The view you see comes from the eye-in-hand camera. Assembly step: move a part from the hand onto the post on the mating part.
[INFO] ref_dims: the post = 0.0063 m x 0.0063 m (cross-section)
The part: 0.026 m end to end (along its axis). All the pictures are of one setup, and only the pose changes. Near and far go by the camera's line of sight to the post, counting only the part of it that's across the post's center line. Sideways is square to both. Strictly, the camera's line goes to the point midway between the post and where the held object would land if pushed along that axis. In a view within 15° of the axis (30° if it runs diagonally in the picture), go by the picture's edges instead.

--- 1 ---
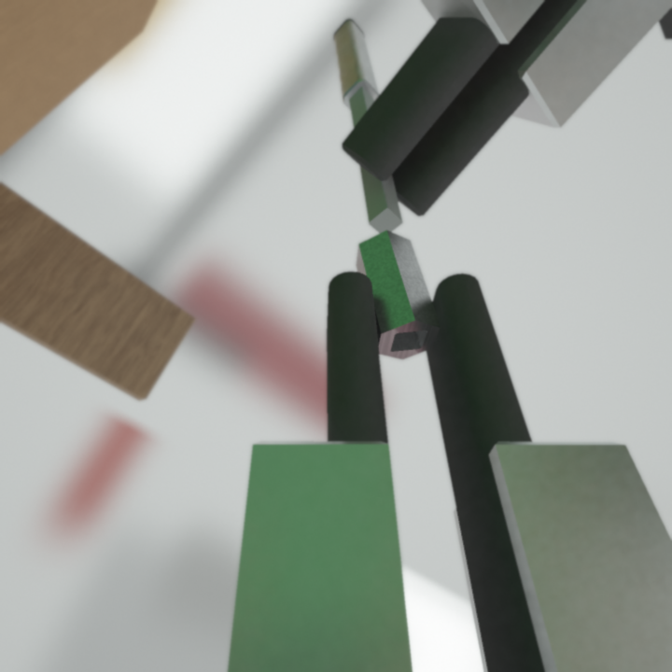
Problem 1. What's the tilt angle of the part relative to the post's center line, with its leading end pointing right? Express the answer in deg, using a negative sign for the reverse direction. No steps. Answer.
-4.4

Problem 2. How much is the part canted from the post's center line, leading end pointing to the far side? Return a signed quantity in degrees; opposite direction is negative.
-5.8

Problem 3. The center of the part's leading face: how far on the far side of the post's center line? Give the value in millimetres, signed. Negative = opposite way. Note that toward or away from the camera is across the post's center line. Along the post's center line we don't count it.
+0.8
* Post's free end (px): (385, 223)

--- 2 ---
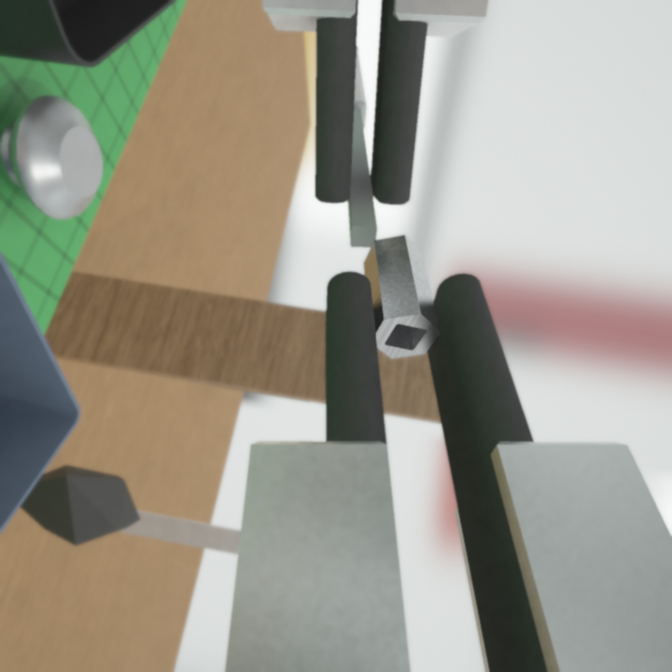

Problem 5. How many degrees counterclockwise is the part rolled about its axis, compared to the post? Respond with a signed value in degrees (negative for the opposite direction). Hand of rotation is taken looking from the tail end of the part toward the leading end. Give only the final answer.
-15.9

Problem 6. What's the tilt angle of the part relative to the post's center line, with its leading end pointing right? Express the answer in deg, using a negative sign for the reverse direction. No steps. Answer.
0.0

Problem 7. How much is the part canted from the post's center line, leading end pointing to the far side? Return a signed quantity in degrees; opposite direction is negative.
0.0

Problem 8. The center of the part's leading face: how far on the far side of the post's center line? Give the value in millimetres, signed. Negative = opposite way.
+2.4
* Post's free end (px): (363, 237)

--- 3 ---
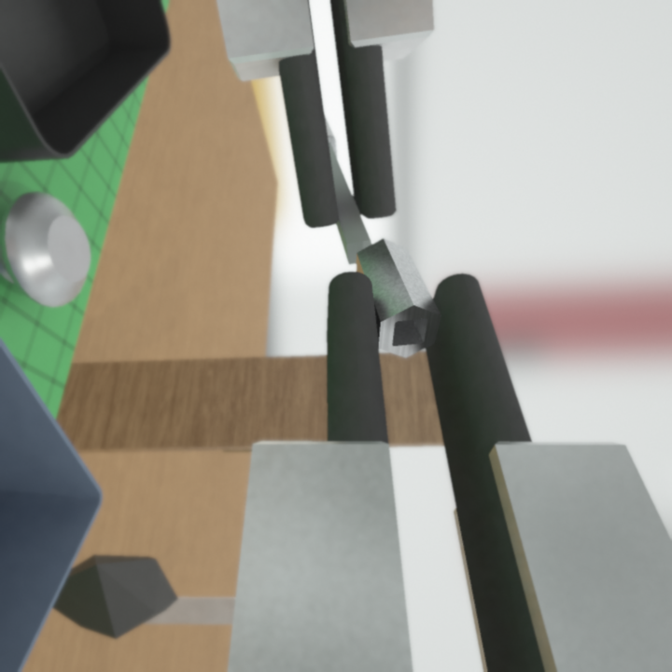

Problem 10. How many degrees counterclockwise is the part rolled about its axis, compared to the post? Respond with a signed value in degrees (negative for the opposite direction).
-5.6

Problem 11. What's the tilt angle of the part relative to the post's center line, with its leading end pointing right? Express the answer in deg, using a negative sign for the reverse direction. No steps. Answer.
0.0

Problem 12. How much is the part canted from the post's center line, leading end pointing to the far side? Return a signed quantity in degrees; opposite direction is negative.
0.0
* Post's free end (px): (359, 252)

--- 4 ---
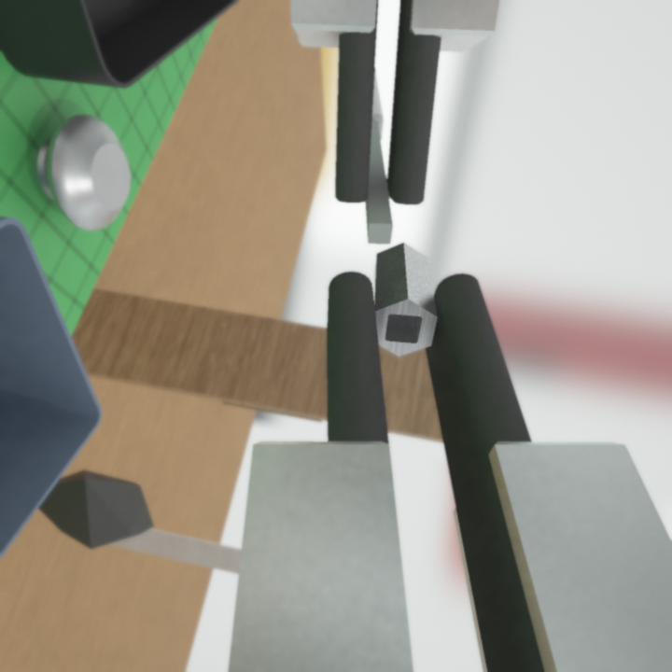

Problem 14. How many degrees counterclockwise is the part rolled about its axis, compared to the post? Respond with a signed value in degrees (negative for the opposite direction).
-0.6

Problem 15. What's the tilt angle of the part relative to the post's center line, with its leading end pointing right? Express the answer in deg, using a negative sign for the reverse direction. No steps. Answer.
+2.7

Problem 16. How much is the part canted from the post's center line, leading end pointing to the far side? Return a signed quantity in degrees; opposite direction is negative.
+9.6

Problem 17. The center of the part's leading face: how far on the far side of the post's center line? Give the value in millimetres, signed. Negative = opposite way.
+2.0
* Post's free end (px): (380, 234)

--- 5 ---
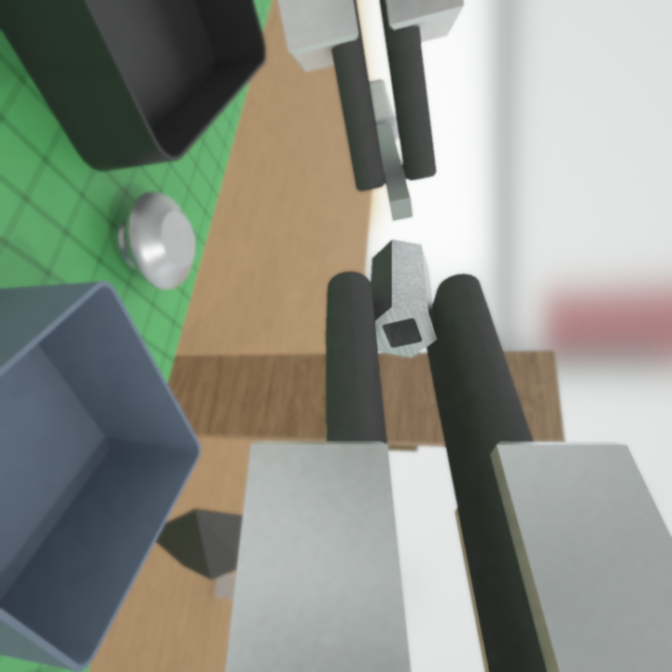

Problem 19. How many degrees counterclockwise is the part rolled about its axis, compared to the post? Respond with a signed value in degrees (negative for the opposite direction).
+8.9

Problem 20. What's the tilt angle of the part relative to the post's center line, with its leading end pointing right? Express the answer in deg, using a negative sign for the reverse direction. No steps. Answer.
+4.8
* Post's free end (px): (401, 209)

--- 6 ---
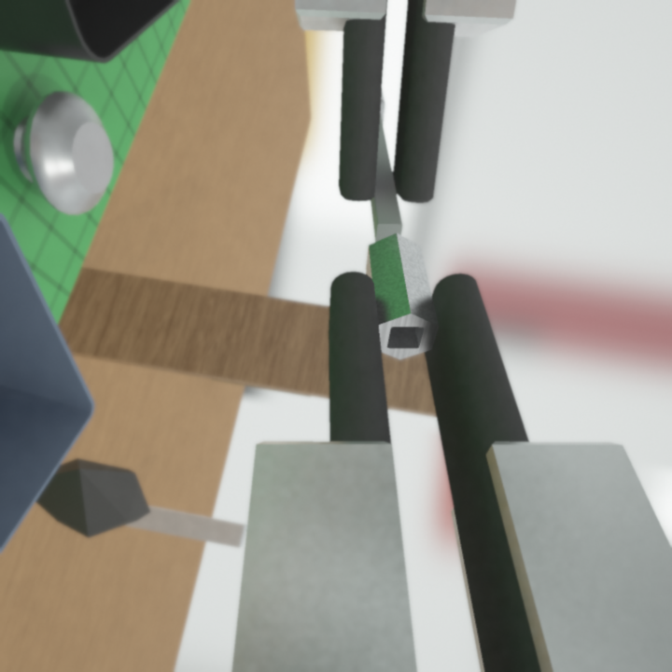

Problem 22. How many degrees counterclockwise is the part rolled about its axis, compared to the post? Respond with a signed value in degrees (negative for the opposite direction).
0.0

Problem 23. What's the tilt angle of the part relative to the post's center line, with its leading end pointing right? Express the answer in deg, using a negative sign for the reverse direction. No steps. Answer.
0.0

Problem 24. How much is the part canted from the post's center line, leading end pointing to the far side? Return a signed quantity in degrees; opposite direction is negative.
0.0

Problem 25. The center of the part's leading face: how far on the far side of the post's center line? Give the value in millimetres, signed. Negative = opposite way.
0.0
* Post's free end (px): (388, 234)

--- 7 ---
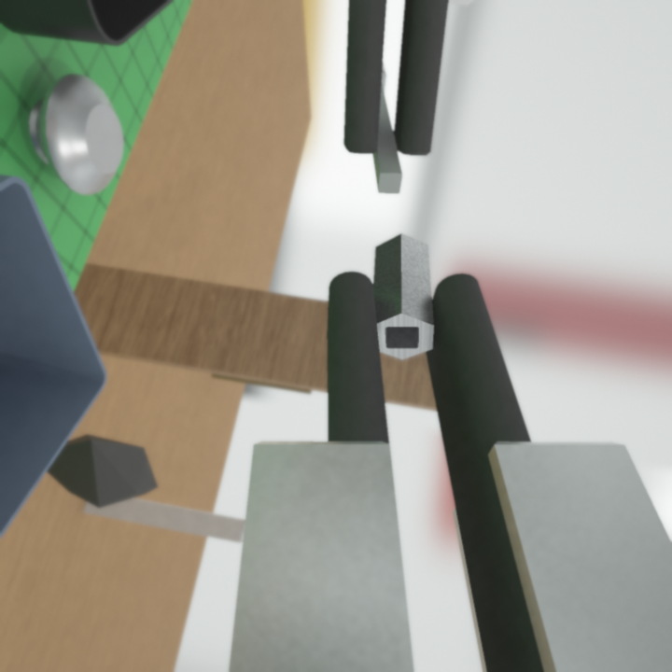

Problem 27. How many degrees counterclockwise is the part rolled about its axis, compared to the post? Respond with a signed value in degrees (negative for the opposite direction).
+9.0

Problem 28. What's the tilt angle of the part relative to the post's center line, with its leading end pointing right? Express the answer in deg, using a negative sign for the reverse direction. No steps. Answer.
+6.2

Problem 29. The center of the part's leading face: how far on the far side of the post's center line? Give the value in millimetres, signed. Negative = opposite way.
+2.5
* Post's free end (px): (390, 183)

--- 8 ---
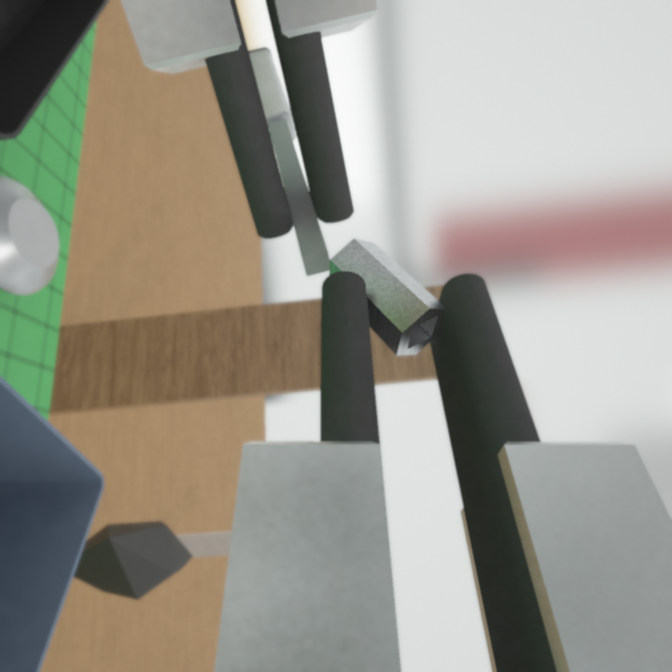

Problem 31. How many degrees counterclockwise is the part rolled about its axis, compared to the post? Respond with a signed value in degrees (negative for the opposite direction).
-11.8

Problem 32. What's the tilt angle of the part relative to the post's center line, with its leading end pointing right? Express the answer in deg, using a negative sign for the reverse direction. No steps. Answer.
-20.9

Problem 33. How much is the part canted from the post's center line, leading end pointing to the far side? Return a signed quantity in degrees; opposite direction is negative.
-6.5
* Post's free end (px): (316, 263)
